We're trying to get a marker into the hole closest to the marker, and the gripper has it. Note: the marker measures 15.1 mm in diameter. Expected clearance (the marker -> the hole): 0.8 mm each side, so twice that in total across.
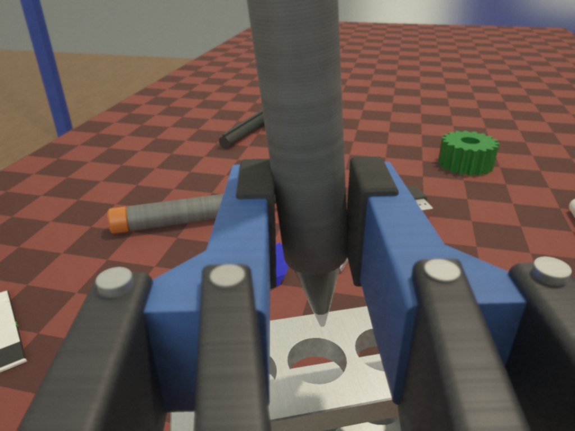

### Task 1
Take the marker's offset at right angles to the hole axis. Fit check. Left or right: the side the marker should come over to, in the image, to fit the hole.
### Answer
Left

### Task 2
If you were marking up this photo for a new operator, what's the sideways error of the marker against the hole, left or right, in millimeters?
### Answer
Right, 1.1 mm

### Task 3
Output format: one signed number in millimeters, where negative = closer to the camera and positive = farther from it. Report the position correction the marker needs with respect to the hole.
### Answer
0.9

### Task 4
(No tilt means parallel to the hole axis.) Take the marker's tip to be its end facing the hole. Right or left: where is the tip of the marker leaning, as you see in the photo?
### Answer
right

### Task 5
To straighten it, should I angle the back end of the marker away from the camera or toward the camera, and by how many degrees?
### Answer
Away from the camera, 4 degrees

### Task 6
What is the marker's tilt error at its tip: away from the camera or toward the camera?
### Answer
The tip is off by 4° away from the camera.

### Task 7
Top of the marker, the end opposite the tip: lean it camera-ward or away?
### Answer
Away
